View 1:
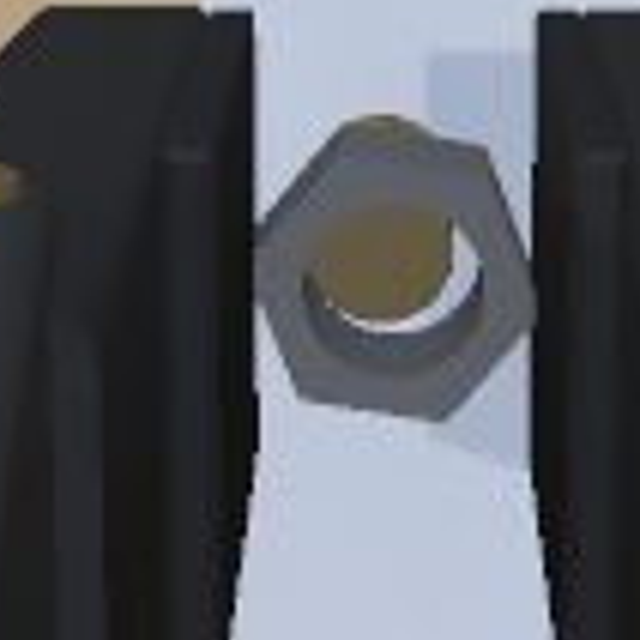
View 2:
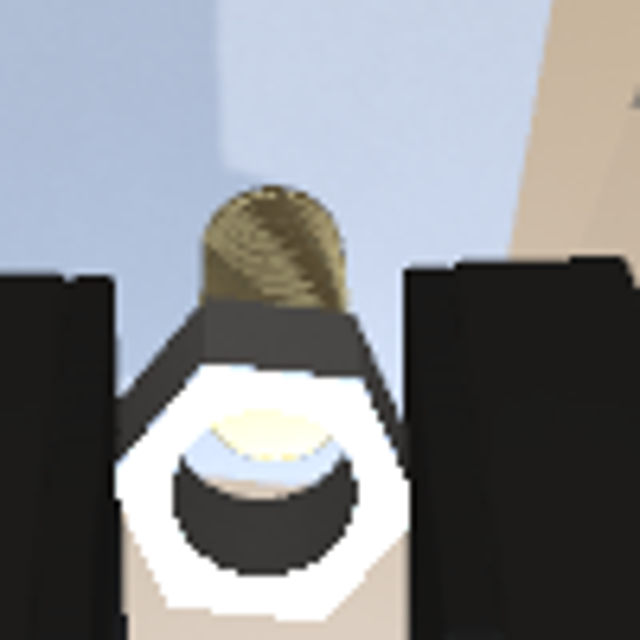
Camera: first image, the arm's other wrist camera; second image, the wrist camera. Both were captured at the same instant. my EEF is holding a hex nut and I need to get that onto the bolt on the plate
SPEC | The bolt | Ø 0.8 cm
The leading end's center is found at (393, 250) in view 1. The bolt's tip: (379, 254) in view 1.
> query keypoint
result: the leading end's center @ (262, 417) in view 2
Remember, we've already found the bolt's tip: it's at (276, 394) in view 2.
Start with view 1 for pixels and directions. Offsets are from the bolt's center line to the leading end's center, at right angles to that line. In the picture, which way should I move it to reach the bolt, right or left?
left

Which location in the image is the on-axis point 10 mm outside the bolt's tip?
(378, 315)

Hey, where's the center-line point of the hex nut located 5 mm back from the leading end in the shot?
(393, 280)

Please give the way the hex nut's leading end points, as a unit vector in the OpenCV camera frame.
[0.03, -0.26, 0.97]

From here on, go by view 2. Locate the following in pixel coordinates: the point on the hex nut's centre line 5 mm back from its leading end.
(263, 473)

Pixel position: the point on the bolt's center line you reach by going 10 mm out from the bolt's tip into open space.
(280, 506)

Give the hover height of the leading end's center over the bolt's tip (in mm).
1.2 mm

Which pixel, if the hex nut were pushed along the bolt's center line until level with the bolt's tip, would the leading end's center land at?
(262, 405)

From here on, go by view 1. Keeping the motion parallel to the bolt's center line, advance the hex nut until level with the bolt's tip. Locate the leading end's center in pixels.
(393, 244)

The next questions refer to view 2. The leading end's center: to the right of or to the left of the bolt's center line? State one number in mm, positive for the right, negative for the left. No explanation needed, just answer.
-0.7
